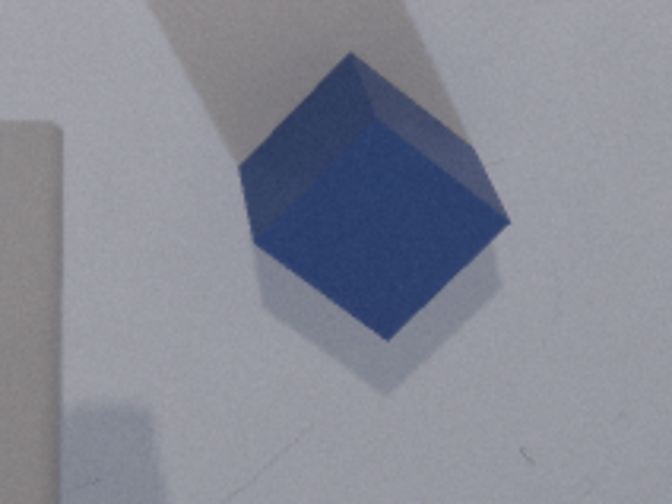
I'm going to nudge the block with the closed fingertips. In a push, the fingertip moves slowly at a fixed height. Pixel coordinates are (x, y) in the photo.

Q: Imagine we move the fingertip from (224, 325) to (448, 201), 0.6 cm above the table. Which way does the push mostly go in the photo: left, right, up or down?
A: right

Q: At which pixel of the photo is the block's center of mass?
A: (368, 193)

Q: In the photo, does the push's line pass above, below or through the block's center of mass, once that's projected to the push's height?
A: Below it

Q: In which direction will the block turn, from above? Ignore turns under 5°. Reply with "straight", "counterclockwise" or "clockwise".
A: counterclockwise
